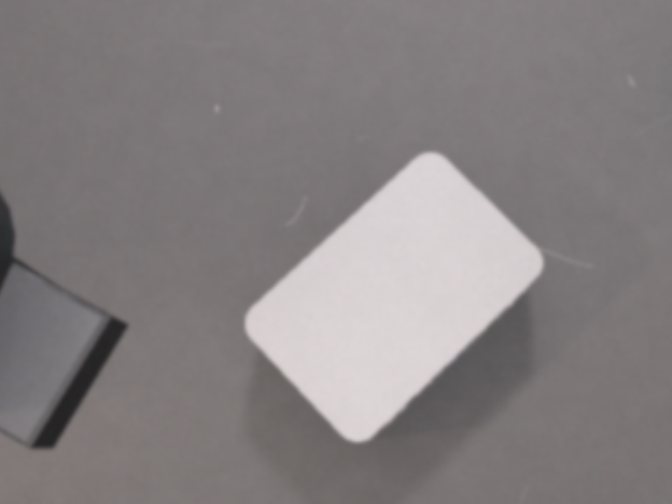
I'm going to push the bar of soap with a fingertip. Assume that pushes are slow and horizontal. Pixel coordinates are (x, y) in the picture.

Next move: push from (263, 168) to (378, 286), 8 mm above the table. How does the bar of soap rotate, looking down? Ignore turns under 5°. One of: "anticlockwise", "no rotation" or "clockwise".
no rotation
